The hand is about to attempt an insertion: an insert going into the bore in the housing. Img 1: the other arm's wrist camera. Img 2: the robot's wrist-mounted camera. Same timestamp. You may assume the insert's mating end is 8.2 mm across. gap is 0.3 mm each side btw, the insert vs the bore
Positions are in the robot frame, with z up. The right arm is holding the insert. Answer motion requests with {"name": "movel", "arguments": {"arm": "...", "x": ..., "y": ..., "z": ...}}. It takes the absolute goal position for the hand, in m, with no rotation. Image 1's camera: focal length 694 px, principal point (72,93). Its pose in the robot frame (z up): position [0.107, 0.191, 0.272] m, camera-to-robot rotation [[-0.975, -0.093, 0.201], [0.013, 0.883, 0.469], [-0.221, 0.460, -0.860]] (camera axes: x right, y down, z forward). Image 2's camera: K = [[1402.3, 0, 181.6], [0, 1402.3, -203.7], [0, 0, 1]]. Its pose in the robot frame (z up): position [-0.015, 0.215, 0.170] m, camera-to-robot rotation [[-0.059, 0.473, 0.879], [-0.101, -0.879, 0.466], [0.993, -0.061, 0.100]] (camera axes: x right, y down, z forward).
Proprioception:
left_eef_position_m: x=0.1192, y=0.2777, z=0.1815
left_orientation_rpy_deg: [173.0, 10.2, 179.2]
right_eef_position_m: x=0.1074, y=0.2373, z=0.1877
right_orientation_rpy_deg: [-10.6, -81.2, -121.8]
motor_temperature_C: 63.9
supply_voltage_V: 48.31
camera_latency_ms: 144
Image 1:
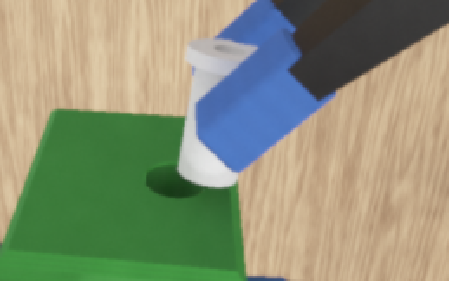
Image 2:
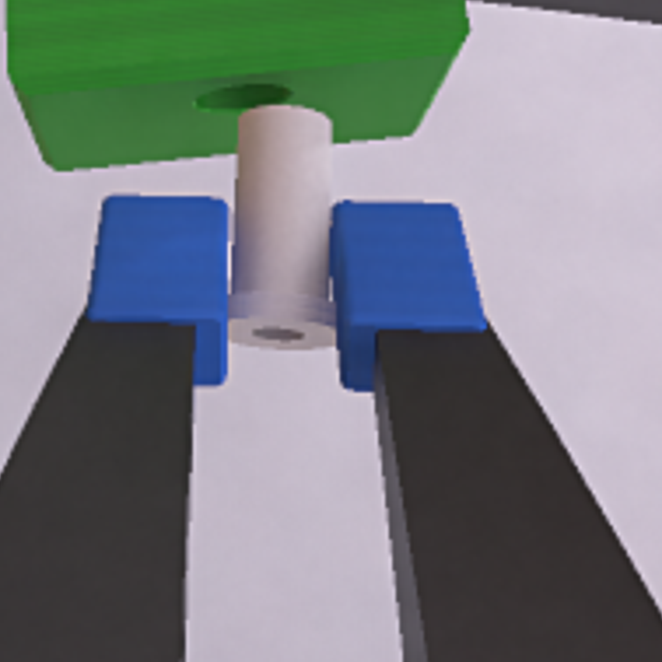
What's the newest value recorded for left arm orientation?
[173.0, 10.2, 179.2]
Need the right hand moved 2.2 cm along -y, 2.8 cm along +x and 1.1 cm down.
{"name": "movel", "arguments": {"arm": "right", "x": 0.1354, "y": 0.2153, "z": 0.1767}}
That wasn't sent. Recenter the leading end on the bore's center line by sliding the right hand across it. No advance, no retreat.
{"name": "movel", "arguments": {"arm": "right", "x": 0.1119, "y": 0.2373, "z": 0.1847}}
